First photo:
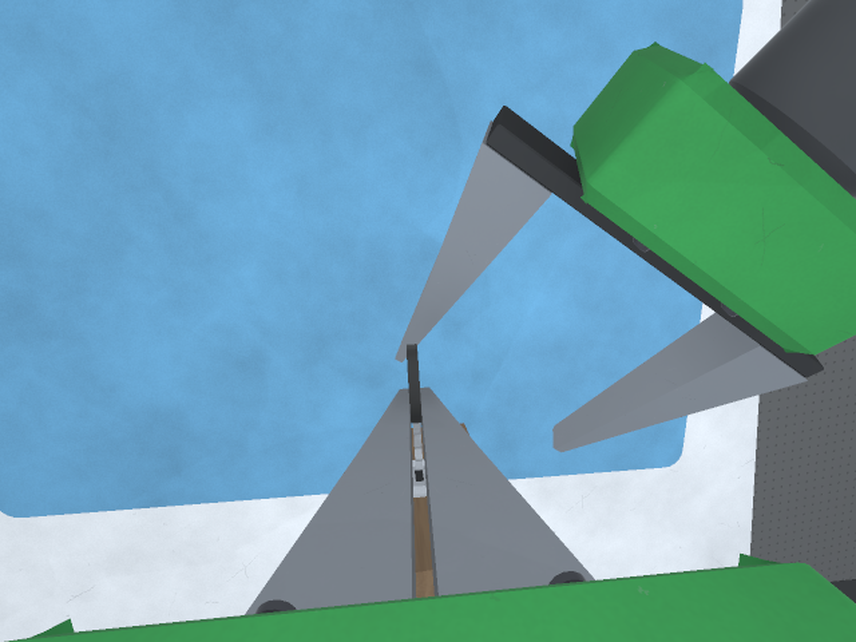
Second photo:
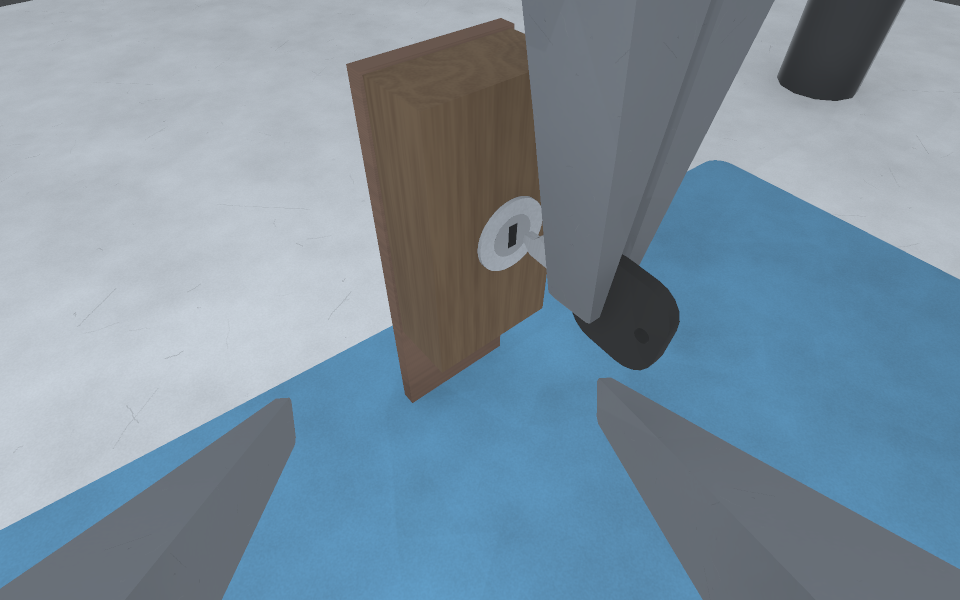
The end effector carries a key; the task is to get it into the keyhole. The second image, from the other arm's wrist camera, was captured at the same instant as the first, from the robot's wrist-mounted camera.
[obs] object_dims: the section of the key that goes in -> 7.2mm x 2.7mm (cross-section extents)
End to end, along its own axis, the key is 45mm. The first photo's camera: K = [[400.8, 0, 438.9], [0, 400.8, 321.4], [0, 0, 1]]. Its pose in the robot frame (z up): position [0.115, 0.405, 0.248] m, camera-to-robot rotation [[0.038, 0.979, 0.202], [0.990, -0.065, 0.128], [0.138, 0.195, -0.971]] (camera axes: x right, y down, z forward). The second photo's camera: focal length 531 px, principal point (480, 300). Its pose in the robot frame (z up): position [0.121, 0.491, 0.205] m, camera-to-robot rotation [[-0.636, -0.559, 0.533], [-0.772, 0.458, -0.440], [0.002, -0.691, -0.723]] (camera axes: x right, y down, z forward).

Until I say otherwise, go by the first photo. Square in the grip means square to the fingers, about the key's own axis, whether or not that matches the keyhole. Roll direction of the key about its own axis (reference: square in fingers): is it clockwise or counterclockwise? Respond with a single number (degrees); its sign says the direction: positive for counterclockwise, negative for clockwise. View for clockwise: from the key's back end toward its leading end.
0
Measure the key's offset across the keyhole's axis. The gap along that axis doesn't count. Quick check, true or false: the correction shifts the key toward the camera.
False
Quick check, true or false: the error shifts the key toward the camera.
True
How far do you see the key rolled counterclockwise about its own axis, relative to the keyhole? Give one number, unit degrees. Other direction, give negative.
-3
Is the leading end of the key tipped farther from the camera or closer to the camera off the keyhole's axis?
closer
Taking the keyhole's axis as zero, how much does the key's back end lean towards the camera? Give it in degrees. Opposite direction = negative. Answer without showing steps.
-4
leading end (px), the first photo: (419, 467)
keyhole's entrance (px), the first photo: (419, 475)
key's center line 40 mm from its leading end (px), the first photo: (412, 359)
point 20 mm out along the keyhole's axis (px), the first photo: (416, 426)
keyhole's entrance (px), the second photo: (512, 235)
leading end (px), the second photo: (527, 235)
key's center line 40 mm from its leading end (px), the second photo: (648, 333)
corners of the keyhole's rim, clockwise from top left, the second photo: (508, 227), (517, 222), (515, 244), (507, 248)
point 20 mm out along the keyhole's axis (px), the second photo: (565, 275)
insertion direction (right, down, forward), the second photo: [-0.64, -0.56, 0.53]
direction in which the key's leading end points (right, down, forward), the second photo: [-0.64, -0.61, 0.47]
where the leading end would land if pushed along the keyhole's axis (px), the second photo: (513, 225)
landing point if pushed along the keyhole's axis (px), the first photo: (420, 481)
